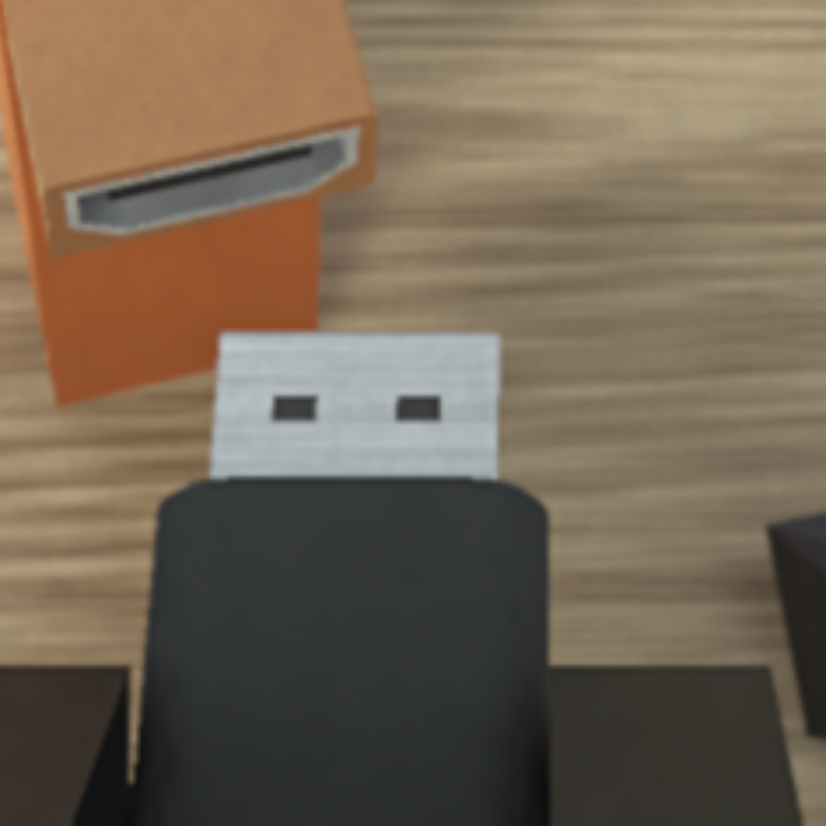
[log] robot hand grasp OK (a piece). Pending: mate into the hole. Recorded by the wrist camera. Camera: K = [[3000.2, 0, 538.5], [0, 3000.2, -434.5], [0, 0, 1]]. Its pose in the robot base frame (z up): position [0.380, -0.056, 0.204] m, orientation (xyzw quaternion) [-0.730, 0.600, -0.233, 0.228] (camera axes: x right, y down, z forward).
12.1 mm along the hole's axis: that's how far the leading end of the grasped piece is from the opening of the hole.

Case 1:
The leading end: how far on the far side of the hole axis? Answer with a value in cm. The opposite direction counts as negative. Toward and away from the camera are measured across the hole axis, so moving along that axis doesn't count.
-0.21
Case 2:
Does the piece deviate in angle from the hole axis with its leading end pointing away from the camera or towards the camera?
Away
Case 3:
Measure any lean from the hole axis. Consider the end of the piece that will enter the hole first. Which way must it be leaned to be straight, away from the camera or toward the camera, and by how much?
Toward the camera, 6°
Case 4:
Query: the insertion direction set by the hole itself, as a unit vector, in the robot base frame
[0.90, 0.44, 0.00]
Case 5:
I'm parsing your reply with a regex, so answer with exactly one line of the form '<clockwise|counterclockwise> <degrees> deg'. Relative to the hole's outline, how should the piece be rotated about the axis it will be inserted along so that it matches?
clockwise 3 deg
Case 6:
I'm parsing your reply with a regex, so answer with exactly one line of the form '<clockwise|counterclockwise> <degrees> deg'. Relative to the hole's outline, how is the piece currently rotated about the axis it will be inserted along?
counterclockwise 3 deg
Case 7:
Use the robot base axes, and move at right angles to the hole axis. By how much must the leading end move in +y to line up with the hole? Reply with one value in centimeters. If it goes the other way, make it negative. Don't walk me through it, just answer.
0.46
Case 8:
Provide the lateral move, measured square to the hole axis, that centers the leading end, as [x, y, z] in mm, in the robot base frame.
[-2.2, 4.6, -2.6]
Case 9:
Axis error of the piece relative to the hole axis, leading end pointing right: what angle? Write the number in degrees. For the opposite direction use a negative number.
16
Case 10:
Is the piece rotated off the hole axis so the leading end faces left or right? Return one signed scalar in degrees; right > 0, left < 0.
16
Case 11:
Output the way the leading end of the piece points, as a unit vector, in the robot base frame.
[0.98, 0.17, -0.07]
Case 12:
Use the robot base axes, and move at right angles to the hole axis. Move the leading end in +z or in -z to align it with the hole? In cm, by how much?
0.26 cm -z
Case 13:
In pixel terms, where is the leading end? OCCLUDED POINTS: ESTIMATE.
(362, 351)
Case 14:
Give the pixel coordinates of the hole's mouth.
(214, 186)
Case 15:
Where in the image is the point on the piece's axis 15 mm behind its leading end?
(349, 638)
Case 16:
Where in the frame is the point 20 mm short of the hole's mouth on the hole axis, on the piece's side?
(299, 542)
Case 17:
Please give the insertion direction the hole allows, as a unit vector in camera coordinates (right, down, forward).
[-0.28, -0.77, 0.58]
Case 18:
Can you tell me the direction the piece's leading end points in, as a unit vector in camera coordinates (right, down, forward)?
[0.00, -0.74, 0.67]
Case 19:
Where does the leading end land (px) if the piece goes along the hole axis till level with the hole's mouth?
(307, 142)
